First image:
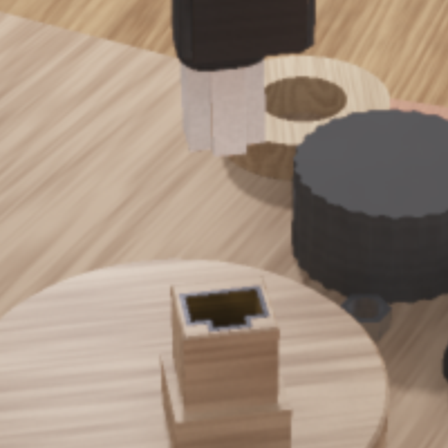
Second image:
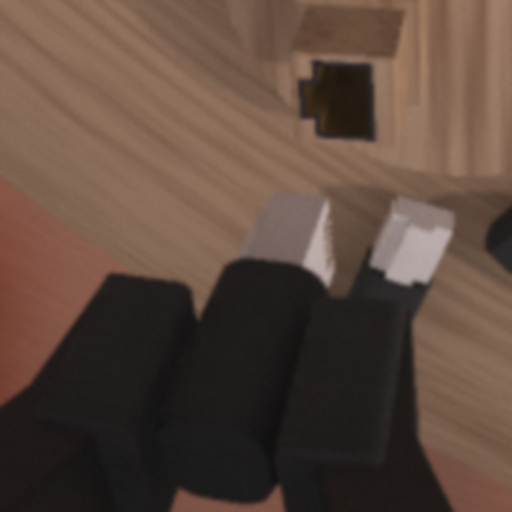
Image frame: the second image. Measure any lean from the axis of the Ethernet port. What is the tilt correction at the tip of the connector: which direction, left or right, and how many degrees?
Left, 2.5°
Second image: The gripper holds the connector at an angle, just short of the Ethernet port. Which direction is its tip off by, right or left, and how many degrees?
Right, 2.5 degrees
